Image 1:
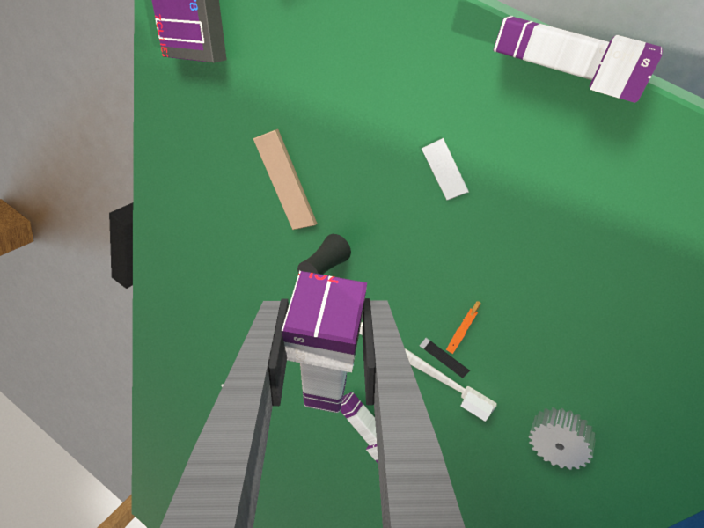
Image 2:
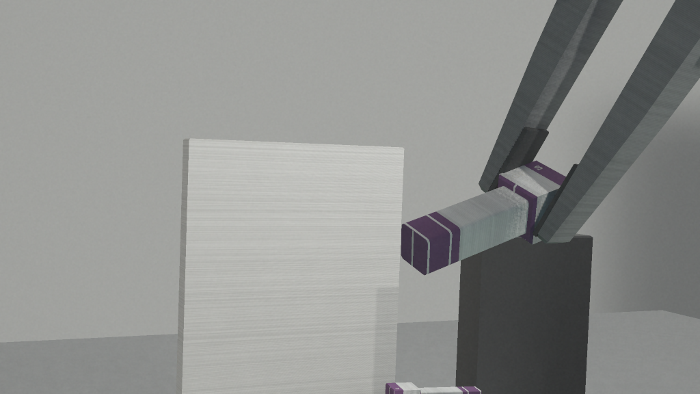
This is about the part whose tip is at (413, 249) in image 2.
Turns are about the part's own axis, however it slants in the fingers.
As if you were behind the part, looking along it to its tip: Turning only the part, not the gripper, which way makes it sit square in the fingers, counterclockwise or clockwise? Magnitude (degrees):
11° counterclockwise
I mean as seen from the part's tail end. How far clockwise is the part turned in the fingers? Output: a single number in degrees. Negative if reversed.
11
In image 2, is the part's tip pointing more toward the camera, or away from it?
Toward
